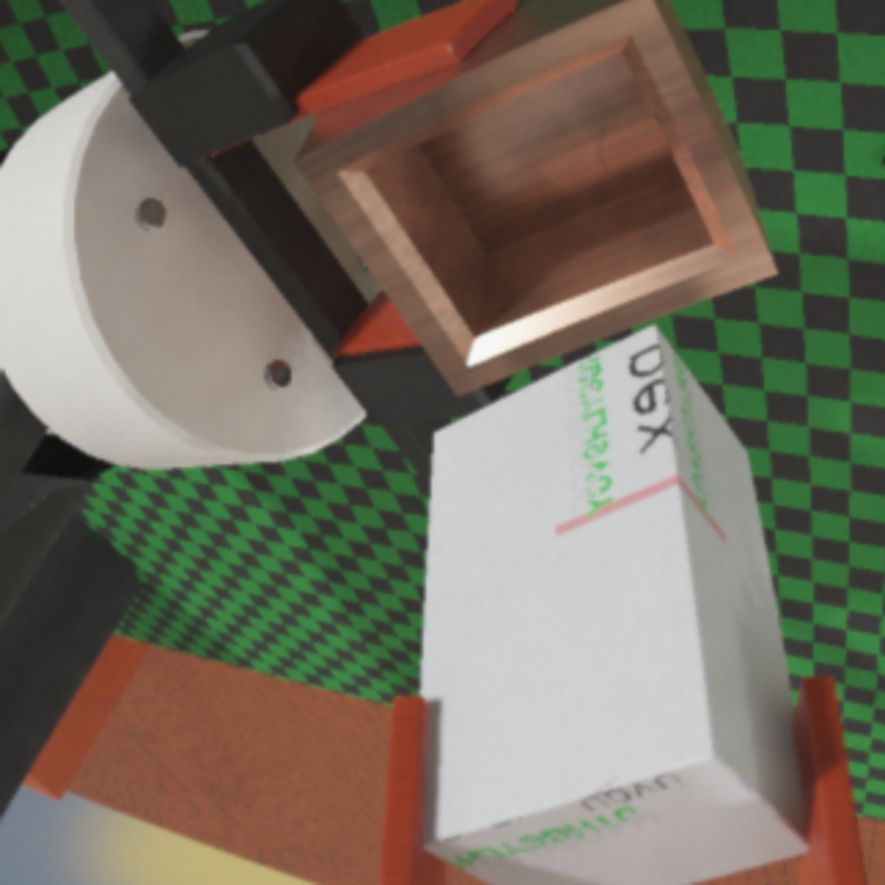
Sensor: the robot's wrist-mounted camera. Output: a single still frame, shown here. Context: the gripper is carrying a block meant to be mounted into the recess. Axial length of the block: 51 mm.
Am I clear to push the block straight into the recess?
Not yet. Tilt the block's back end 3° to the left and 6° toward the viewer, pivoting on its leading end. Roll it 6° clockwise, as seen from its back end. Move the block 6.4 mm to the left and 21.5 mm toward the viewer. Then push it straight in.
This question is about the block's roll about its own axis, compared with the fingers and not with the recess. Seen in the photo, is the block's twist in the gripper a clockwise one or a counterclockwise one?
It's a counterclockwise twist.
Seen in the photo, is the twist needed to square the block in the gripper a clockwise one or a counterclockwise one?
It's a clockwise twist.
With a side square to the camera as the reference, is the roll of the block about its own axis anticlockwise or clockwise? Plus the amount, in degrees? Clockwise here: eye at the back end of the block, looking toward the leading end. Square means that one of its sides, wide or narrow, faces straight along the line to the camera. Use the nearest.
Anticlockwise, 28°
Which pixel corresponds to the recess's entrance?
(541, 211)
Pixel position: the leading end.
(593, 440)
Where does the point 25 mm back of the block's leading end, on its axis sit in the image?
(606, 612)
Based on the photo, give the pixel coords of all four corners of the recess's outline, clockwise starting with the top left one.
(361, 178), (622, 57), (716, 251), (474, 348)
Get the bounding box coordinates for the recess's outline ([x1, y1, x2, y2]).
[361, 57, 716, 348]
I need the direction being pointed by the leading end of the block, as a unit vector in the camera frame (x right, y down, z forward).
[-0.02, -0.82, 0.57]
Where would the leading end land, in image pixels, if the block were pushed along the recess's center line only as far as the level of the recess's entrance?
(592, 361)
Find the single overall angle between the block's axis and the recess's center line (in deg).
7°
